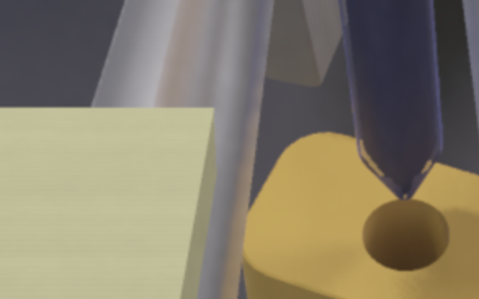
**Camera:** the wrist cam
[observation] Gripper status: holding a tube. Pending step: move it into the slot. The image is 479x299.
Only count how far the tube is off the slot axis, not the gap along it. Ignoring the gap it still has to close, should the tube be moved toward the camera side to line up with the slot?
Yes
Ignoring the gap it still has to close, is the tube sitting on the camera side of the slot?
No
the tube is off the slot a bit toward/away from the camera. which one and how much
away, 1.3 mm
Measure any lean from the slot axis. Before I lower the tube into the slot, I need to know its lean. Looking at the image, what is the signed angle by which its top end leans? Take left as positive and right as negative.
2°
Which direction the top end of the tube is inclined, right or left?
It is inclined to the left.
